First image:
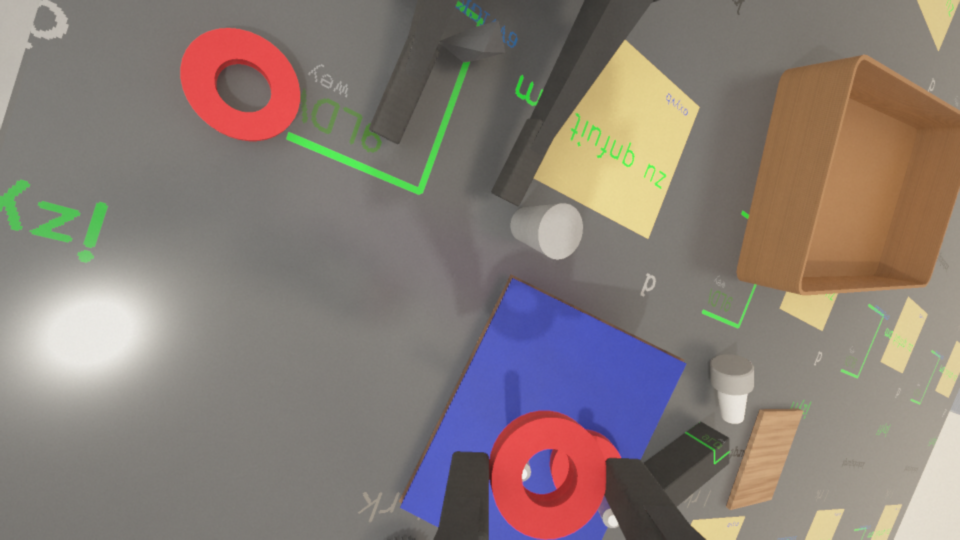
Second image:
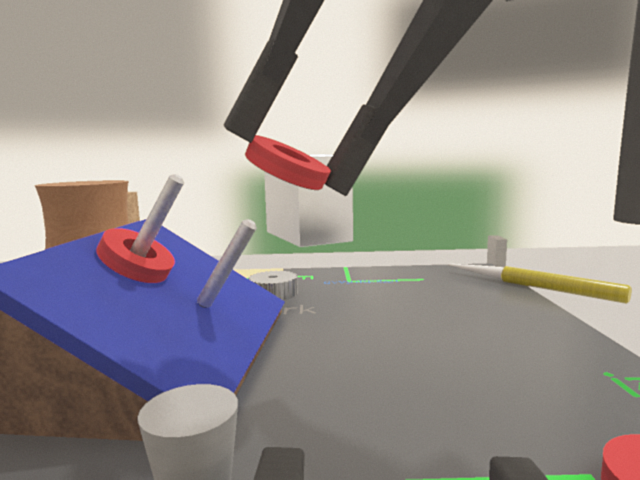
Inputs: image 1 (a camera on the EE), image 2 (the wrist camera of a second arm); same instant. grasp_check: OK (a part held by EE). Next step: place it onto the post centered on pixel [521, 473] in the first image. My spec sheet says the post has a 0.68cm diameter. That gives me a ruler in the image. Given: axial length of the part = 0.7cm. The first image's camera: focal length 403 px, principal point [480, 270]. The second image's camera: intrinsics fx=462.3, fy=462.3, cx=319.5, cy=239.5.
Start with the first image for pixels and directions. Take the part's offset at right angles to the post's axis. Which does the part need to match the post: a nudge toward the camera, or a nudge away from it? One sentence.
It needs a nudge away from the camera.
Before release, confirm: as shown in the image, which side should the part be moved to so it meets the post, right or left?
Left
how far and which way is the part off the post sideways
7 mm right
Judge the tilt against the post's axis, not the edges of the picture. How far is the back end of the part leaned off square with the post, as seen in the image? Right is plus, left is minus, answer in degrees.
8°
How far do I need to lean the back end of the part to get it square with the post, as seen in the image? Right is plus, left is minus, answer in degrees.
-8°
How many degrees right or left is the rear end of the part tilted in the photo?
8° right.
